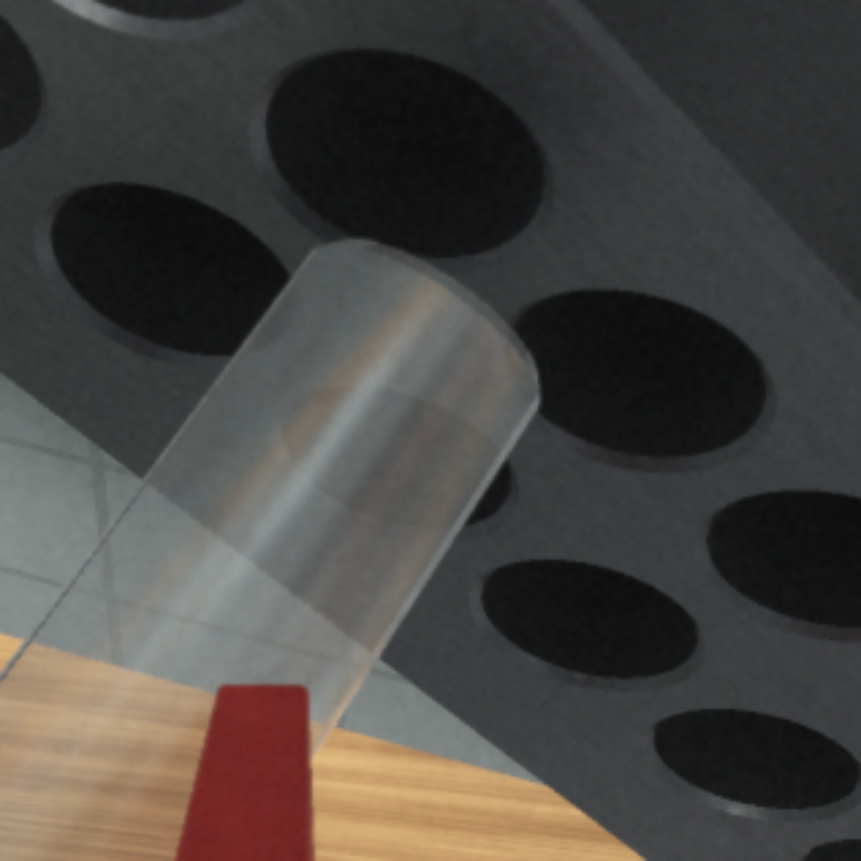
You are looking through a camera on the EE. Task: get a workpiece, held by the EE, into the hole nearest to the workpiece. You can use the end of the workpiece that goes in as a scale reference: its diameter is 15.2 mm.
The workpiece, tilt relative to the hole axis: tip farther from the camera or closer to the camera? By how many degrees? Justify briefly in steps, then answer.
If it were straight, the workpiece would be seen about 53° from end-on
It's seen about 69° from end-on
Its back end leans 69 - 53 = 16° farther from the camera, so its tip points closer to the camera
Answer: closer, 16°
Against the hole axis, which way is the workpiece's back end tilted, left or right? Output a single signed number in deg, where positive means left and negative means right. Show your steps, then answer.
Tip at (431, 319)
30 mm back along its center line: (102, 797)
If it were straight, that would be at (258, 828)
The difference has a component of 159.9 px left
At about 21.54 px/mm, that's 159.9 / 21.54 = 7.4 mm
Its back end leans asin(7.4 / 30) = 14° that way, so its tip points right
Answer: 14
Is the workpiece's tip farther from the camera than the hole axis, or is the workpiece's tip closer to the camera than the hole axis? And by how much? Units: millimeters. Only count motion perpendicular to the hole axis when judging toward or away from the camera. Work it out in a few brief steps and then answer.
Tip at (431, 319), hole at (399, 168)
Gap along the axis ≈ 8.6 mm
Pushed straight in, it lands at (468, 210)
Its miss has a component of 15.8 px farther from the camera
Scale that way ≈ 11.34 px/mm
Offset = 15.8 / 11.34 = 1.4 mm
Answer: farther, 1.4 mm
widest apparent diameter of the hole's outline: 290 px
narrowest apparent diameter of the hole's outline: 192 px
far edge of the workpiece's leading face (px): (421, 362)
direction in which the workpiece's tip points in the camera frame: [0.52, -0.75, 0.42]
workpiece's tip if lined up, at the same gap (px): (358, 277)
